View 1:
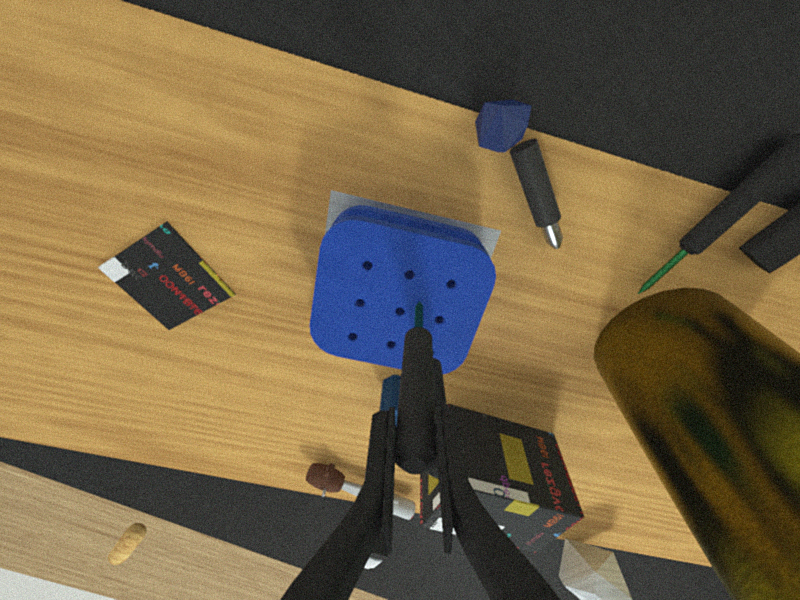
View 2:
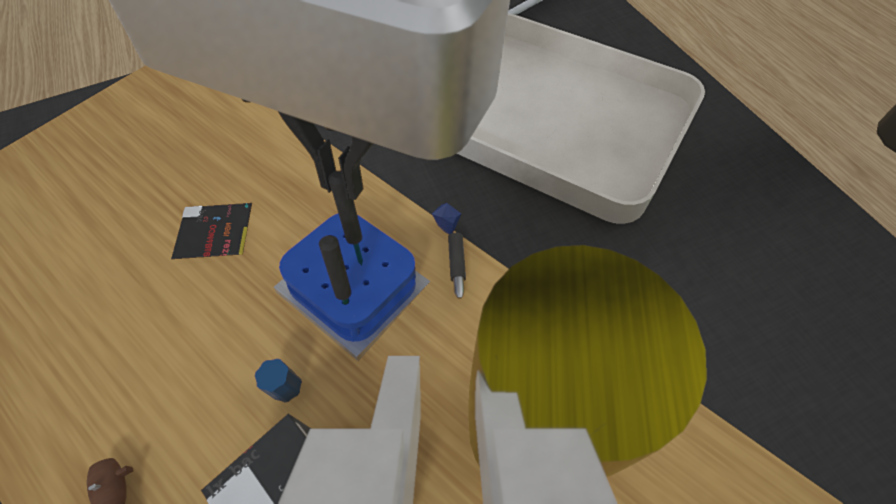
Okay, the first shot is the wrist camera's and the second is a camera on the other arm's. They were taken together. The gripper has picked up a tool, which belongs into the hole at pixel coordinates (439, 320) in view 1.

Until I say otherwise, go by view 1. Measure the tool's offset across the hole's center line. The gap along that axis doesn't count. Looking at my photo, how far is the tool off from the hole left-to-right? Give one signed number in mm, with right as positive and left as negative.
-6.9 mm
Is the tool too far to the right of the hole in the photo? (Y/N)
N
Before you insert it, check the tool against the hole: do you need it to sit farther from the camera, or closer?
Farther
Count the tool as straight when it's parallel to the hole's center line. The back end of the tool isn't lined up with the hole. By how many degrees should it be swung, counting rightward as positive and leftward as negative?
+2.5°
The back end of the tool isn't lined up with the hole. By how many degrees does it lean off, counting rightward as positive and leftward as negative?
-2.5°
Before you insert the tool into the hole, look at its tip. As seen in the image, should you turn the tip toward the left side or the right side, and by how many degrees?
The left side, 2.5 degrees
